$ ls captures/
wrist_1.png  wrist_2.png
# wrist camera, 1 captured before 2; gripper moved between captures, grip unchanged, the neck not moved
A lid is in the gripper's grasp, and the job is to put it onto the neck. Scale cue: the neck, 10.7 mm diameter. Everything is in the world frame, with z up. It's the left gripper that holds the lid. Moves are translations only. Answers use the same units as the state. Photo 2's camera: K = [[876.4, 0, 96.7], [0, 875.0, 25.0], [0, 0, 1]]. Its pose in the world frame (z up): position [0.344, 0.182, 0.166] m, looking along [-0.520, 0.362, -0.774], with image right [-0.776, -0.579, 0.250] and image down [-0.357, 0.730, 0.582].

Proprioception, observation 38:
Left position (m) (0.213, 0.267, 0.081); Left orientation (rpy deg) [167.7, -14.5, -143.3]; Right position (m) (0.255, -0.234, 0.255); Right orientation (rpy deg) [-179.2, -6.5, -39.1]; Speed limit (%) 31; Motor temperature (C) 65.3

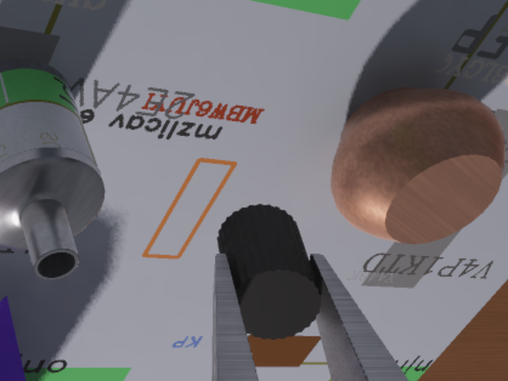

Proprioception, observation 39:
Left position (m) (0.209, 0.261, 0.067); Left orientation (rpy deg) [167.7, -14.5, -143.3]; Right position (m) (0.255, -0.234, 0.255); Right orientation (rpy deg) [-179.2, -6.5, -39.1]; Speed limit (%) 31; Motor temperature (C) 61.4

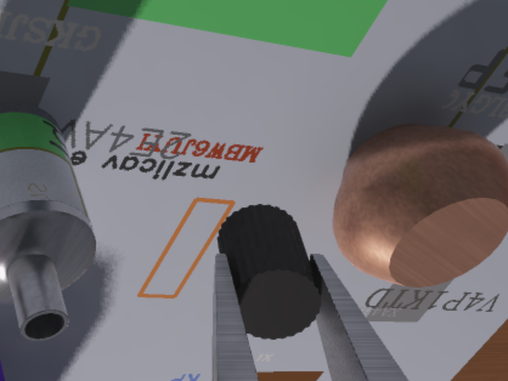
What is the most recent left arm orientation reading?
[167.7, -14.5, -143.3]

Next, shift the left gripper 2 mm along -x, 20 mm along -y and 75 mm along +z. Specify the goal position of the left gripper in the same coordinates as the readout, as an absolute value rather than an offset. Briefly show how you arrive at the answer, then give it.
Now at (0.209, 0.261, 0.067)
Move by (-0.002, -0.020, 0.075)
x: 0.209 - 0.002 = 0.207
y: 0.261 - 0.020 = 0.241
z: 0.067 + 0.075 = 0.142
Answer: (0.207, 0.241, 0.142)

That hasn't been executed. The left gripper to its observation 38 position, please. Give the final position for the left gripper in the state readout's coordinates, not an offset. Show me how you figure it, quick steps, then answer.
Now at (0.209, 0.261, 0.067)
Move by (0.004, 0.006, 0.014)
x: 0.209 + 0.004 = 0.213
y: 0.261 + 0.006 = 0.267
z: 0.067 + 0.014 = 0.081
Answer: (0.213, 0.267, 0.081)
